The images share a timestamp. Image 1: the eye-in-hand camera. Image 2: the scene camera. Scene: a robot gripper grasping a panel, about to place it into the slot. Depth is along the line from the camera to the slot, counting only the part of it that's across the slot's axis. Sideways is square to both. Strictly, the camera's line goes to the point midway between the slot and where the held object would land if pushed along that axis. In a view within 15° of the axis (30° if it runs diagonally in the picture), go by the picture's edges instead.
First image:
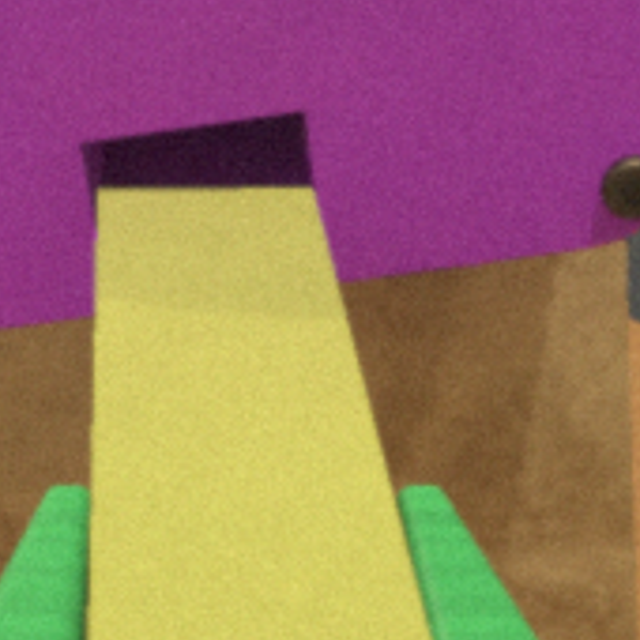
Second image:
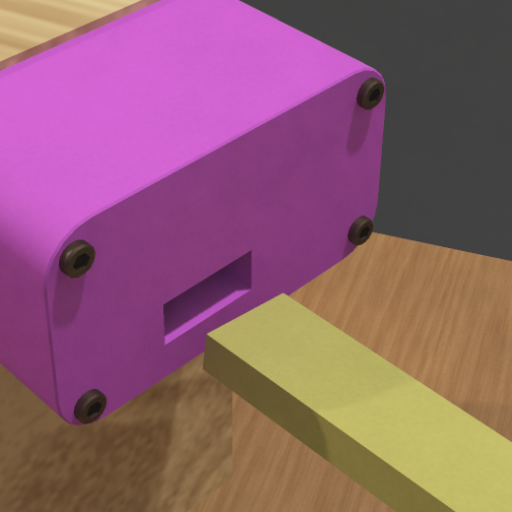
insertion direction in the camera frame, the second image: [-0.69, -0.41, 0.59]
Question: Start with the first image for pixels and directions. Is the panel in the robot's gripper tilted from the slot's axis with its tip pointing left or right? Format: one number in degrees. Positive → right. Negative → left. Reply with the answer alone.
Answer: -1
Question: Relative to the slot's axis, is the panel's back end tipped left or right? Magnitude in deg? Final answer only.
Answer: 1 degree right
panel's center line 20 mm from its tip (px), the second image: (336,394)
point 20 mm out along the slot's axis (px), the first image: (203,260)
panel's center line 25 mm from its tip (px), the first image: (219,351)
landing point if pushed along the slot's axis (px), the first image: (203,196)
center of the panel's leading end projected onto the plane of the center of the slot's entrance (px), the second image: (209,305)
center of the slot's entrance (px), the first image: (199,175)
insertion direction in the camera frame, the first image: [-0.01, -0.50, 0.86]
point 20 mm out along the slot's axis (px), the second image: (297,359)
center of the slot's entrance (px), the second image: (208,296)
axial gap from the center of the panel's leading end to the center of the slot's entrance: 7.9 mm
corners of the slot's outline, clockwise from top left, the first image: (79,142), (305,110), (317,207), (96,238)
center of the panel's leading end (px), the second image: (242,329)
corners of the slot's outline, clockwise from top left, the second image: (163,304), (251,249), (251,289), (164,345)
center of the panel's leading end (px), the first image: (204,228)
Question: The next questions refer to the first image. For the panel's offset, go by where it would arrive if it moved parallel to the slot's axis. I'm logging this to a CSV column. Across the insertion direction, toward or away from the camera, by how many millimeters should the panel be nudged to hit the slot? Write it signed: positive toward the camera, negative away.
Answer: 1.9
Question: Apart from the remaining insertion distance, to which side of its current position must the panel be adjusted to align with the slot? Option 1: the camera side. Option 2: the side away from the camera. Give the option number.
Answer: 1
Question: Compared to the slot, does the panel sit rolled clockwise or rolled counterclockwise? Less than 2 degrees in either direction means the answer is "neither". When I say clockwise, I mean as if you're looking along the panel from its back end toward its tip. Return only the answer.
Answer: clockwise
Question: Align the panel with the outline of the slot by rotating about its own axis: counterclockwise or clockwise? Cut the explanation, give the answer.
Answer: counterclockwise
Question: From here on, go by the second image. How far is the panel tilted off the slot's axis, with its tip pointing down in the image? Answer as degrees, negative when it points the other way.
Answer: 1
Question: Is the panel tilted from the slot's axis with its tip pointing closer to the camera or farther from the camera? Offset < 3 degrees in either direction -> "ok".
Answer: ok
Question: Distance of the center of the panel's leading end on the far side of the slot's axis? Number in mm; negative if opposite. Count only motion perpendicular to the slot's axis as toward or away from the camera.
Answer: 1.6
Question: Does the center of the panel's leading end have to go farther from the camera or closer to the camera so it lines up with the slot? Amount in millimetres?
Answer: 1.6 mm closer
